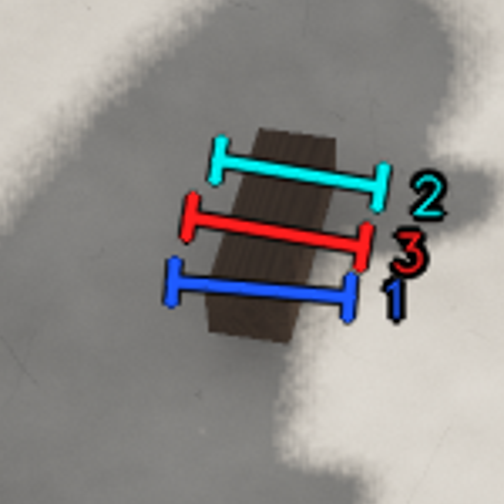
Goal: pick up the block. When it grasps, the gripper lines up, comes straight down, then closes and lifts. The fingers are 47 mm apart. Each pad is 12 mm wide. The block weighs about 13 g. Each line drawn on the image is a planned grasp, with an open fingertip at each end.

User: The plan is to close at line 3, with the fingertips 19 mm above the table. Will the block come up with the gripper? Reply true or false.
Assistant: false
